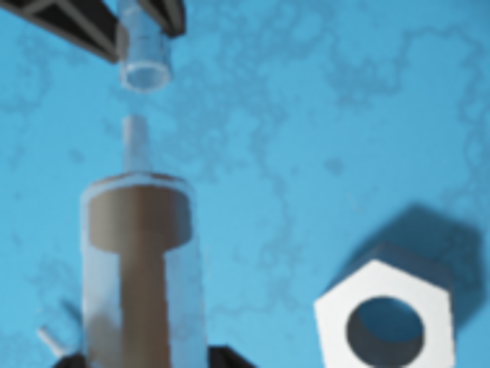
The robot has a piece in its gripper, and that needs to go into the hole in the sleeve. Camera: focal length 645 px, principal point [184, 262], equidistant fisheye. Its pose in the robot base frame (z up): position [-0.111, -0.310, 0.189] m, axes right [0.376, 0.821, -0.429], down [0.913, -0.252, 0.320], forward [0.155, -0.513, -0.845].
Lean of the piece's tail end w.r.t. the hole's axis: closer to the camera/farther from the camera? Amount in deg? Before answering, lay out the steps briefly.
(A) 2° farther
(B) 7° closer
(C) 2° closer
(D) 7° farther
If it were straight, the piece would be seen about 58° from end-on
It's seen about 60° from end-on
Its tail end leans 60 - 58 = 2° farther from the camera, so its leading end points closer to the camera
Final answer: A
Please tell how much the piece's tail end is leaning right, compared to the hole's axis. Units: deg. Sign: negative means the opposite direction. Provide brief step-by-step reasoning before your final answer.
Leading end at [135, 120]
30 mm back along its center line: [142, 279]
If it were straight, that would be at [144, 277]
The difference has a component of 2.2 px left
At about 6.1 px/mm, that's 2.2 / 6.1 = 0.4 mm
Its tail end leans asin(0.4 / 30) = 1° that way, so its leading end points right
Final answer: -1
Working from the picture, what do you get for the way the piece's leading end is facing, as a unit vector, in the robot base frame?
[-0.85, 0.03, -0.53]
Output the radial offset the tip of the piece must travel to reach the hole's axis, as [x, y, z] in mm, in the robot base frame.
[1.3, 1.3, -2.0]
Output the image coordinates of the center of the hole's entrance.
[146, 78]
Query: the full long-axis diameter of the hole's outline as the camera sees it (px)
39 px
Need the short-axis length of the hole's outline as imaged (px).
23 px
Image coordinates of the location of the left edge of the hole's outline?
[126, 80]
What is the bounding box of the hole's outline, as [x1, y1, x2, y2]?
[126, 67, 165, 90]
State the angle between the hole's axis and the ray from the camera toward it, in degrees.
54°
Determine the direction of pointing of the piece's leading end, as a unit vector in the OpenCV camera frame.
[-0.07, -0.95, 0.30]
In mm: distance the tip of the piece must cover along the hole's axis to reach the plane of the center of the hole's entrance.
10.2 mm
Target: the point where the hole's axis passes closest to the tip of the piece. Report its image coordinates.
[149, 123]
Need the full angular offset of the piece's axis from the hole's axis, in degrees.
2°
